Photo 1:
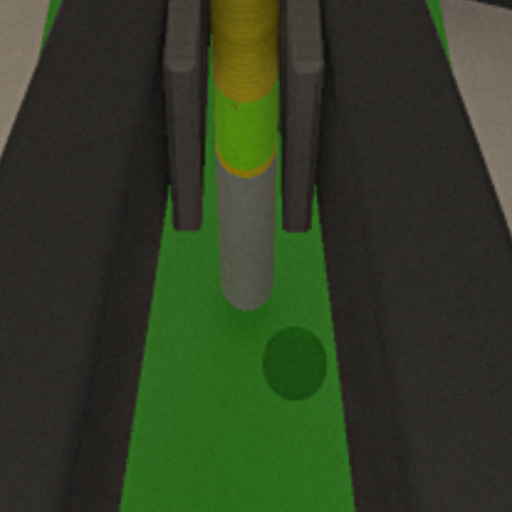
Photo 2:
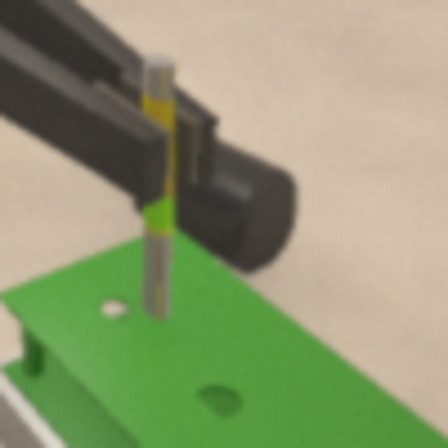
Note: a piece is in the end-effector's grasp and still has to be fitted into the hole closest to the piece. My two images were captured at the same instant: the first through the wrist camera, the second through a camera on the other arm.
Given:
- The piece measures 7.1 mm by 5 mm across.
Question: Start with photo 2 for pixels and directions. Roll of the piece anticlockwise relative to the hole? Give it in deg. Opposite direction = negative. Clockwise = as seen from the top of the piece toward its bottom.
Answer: 0

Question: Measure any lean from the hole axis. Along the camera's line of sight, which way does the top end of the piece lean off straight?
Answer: Away from the camera

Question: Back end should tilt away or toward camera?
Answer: toward

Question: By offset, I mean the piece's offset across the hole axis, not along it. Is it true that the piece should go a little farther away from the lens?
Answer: Yes

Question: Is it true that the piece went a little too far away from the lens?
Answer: No

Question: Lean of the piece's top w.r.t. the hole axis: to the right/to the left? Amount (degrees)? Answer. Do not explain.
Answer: left, 1°

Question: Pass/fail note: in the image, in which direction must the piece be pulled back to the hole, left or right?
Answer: Left

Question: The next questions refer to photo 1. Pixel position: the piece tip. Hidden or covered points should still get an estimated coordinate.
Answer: (247, 280)

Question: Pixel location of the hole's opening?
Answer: (294, 363)

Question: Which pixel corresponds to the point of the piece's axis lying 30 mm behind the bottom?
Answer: (245, 64)

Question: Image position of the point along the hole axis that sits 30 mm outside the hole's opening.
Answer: (312, 149)

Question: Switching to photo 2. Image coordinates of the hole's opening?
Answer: (116, 308)

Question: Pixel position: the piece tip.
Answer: (155, 311)

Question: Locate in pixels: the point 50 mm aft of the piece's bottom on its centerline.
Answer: (159, 94)

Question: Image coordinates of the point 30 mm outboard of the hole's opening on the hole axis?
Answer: (118, 189)

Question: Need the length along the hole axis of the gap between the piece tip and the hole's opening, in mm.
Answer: 2.3 mm

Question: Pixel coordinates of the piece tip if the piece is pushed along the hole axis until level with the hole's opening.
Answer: (155, 320)

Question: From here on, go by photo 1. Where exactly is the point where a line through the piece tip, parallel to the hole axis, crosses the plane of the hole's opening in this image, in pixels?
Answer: (247, 294)

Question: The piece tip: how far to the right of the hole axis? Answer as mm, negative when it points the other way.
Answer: -4.8

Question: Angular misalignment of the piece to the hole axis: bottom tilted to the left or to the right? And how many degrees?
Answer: right, 1°
